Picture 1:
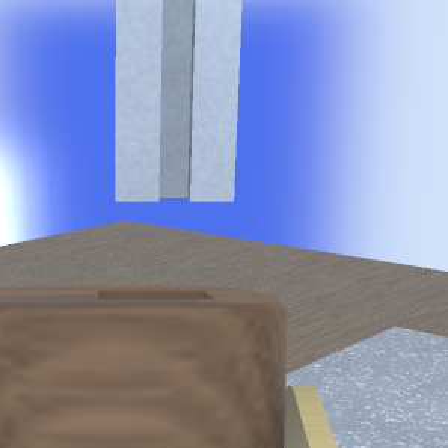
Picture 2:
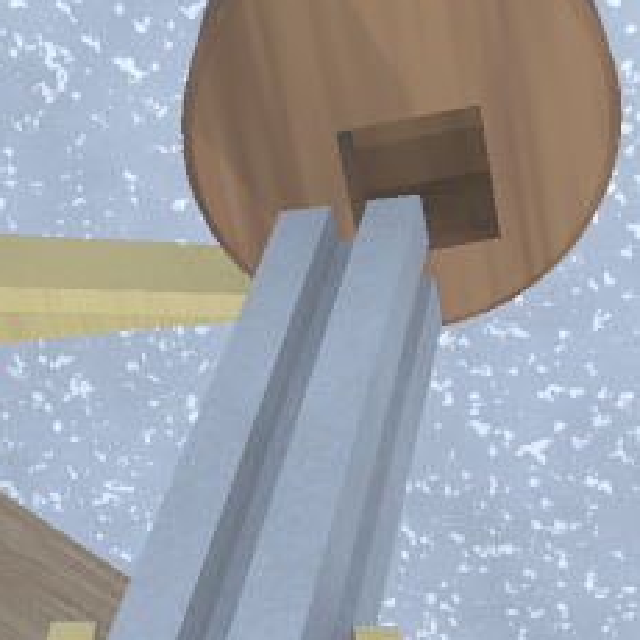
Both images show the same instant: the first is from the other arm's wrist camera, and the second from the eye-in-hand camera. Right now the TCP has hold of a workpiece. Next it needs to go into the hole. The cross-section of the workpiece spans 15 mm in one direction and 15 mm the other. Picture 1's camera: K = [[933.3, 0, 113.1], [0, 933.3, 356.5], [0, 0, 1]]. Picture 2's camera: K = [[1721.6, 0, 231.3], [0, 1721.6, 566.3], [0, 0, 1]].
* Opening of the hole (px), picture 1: (153, 294)
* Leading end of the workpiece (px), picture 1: (171, 194)
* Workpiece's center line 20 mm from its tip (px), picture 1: (174, 36)
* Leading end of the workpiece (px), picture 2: (362, 267)
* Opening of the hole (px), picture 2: (419, 186)
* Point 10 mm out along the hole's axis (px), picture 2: (421, 223)
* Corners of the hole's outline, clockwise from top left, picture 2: (335, 132), (480, 104), (500, 237), (362, 262)
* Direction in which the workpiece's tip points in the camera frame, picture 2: [0.20, -0.60, 0.78]
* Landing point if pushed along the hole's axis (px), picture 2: (363, 213)
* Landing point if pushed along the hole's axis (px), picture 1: (170, 298)

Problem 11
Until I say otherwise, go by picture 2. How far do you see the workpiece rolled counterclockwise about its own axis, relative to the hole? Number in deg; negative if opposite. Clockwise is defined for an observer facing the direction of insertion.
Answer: 0

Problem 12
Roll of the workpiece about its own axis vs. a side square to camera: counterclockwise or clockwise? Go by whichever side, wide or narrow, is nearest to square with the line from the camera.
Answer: Counterclockwise

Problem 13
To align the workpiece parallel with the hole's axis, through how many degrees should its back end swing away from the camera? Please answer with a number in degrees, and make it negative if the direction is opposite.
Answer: -2

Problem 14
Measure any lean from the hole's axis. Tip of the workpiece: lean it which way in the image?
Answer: Left

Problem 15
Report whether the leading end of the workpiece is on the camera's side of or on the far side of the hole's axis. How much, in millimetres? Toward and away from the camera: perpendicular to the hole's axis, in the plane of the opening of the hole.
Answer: Far side, 3.1 mm

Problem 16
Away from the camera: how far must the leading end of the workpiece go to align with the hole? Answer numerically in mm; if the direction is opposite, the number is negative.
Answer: -3.1
